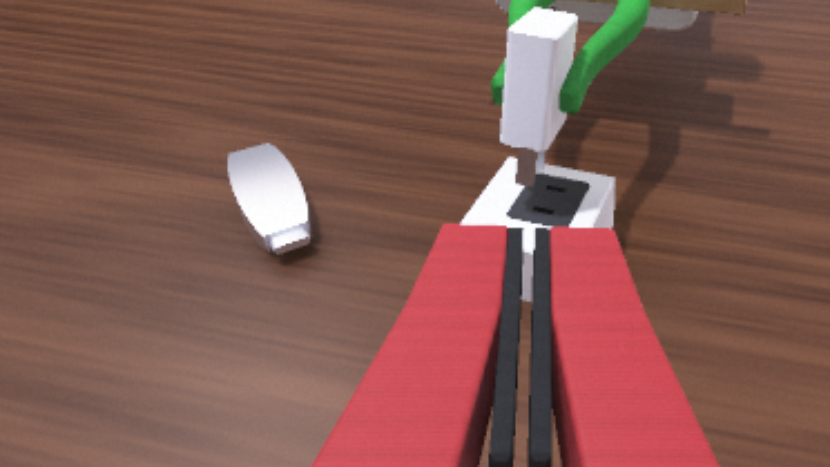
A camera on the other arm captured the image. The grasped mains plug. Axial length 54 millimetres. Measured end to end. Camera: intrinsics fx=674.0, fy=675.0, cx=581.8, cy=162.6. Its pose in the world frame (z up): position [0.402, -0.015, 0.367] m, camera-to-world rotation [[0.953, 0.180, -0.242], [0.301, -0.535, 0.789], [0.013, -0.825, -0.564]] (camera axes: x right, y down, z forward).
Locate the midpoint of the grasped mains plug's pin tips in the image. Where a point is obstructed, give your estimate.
(529, 177)

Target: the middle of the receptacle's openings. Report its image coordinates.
(549, 199)

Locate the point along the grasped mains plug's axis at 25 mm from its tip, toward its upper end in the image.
(536, 109)

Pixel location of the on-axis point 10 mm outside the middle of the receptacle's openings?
(549, 175)

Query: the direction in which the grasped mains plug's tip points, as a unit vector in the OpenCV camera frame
[-0.12, 0.89, 0.44]

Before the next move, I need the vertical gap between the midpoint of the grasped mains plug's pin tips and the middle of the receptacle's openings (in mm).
7

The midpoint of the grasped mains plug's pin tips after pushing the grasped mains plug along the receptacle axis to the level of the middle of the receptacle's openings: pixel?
(530, 193)

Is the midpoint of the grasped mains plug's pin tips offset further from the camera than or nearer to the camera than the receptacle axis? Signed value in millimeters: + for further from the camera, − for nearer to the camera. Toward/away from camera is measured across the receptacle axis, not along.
+4

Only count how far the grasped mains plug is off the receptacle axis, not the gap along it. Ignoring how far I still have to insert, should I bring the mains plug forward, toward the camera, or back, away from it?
I should bring it forward.

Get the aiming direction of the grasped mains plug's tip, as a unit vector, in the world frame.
[-0.06, -0.16, -0.98]

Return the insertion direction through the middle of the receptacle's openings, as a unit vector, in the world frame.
[0.00, 0.00, -1.00]

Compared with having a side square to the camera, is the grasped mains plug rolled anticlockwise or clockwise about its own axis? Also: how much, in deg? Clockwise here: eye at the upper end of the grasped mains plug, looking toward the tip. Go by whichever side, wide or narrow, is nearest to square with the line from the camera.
12.8° clockwise

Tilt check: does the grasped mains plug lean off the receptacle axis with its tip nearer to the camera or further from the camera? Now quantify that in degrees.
7.5° nearer

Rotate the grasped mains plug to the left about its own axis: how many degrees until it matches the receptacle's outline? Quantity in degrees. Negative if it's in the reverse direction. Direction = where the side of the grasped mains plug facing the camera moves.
+5.6

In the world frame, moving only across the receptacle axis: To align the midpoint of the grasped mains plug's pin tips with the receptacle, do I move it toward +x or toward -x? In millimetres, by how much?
7 mm +x
